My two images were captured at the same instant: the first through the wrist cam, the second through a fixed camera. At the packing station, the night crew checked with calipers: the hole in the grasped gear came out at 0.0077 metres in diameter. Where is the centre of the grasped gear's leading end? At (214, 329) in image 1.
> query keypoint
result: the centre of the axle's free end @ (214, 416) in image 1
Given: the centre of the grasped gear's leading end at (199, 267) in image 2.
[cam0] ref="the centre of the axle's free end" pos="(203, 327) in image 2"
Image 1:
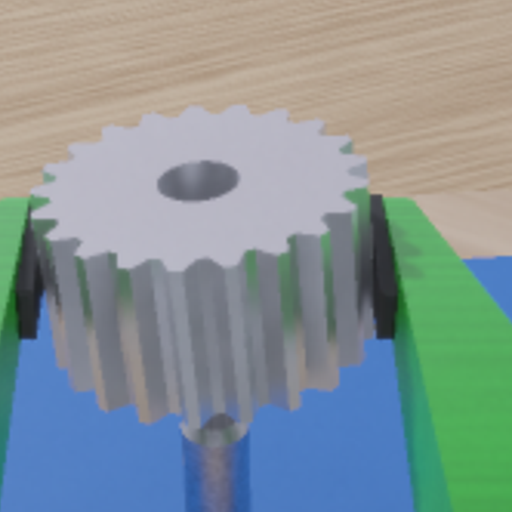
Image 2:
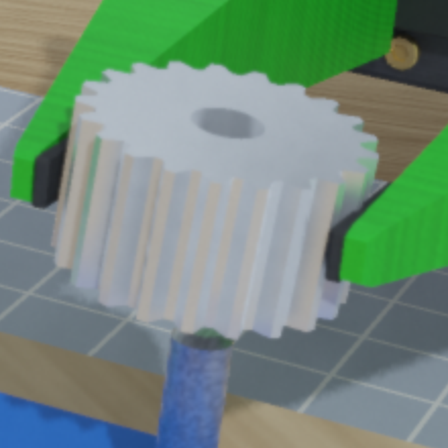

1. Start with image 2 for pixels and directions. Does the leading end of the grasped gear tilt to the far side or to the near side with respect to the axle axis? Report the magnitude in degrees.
far side, 2 deg

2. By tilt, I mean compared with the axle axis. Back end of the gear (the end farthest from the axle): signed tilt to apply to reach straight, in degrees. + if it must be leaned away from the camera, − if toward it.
2°

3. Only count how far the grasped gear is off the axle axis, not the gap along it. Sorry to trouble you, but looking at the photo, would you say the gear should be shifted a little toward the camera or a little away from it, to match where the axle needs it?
away

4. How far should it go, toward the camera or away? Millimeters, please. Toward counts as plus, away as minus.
-3.0 mm

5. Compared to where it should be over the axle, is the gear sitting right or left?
left

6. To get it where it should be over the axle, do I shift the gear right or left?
right

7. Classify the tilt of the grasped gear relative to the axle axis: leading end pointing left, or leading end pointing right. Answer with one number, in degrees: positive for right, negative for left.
-3

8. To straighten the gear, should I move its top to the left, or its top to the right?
Top to the left

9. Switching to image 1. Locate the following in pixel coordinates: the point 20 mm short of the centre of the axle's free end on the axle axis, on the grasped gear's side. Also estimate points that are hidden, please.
(207, 242)

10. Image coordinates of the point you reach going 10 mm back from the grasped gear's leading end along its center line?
(204, 240)

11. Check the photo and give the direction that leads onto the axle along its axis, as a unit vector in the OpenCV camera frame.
[0.03, 0.84, 0.54]

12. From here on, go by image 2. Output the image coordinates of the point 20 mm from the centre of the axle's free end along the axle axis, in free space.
(229, 151)

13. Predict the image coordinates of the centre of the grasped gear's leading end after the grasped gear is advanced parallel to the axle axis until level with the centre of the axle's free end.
(189, 337)

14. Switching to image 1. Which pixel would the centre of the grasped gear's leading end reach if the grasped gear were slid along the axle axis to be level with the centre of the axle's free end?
(217, 395)

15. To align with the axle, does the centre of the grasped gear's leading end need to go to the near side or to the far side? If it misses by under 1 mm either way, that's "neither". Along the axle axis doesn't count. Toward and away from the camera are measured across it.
near side
